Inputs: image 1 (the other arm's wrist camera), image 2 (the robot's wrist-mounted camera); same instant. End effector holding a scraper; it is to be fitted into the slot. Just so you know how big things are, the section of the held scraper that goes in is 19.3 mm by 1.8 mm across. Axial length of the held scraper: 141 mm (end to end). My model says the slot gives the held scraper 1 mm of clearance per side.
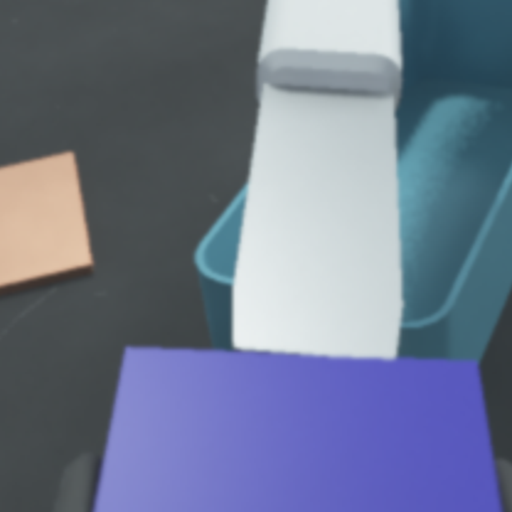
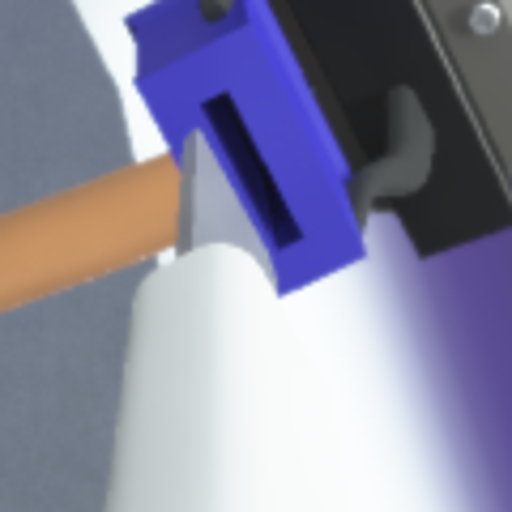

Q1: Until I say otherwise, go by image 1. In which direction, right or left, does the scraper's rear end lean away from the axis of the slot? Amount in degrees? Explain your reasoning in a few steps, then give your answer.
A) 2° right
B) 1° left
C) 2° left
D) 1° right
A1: Leading end at (314, 356)
50 mm back along its center line: (327, 103)
If it were straight, that would be at (314, 98)
The difference has a component of 13.2 px right
At about 6.8 px/mm, that's 13.2 / 6.8 = 1.9 mm
Its rear end leans asin(1.9 / 50) = 2° that way, so its leading end points left
Answer: A
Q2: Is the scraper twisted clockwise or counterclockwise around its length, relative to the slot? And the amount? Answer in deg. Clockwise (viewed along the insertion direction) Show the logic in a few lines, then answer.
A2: Across its leading end, its midline runs from (234, 349) to (394, 363)
Matched to the slot, that would run from (234, 351) to (394, 362)
So it's rolled about 1° counterclockwise
Answer: Counterclockwise, 1°
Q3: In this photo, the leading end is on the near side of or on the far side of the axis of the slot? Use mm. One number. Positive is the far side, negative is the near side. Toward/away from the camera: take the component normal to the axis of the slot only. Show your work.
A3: Image 1: leading end at (314, 356), slot at (297, 406)
Image 2: leading end at (230, 192), slot at (252, 172)
Let g be the gap along the axis, d the offset away from image 1's camera, and s the offset to the right in image 1
s ≈ 1.7 mm
In image 1 it looks 5.4 mm out along the axis: 0.78 g - 0.62 d + 0.01 s = 5.4
In image 2 it looks -3.1 mm across the axis (right is positive): -0.97 d - 0.26 s = -3.1
Solving: g = 9.1 mm, d = 2.7 mm
Answer: +2.7
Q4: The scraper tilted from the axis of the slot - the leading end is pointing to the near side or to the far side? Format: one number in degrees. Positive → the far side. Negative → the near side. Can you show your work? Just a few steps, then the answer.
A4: Leading end at (314, 356)
50 mm back along its center line: (327, 103)
If it were straight, that would be at (314, 98)
The difference has a component of 5.0 px to the far side
At about 5.64 px/mm, that's 5.0 / 5.64 = 0.9 mm
Its rear end leans asin(0.9 / 50) = 1° that way, so its leading end points to the near side
Answer: -1
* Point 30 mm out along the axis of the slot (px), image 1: (300, 212)
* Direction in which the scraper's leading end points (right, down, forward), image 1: [-0.10, 0.63, -0.77]
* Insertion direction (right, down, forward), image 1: [-0.06, 0.64, -0.76]
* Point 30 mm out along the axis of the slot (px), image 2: (267, 253)
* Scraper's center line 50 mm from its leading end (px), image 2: (233, 340)
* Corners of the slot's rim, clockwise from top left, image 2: (199, 104), (227, 89), (304, 238), (277, 251)
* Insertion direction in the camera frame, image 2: [0.02, -0.41, 0.91]
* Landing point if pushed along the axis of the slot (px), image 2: (227, 169)
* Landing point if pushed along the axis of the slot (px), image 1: (313, 424)
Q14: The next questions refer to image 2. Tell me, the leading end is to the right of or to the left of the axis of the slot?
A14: Left
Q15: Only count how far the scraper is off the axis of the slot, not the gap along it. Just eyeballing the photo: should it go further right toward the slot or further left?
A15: It should go further right.
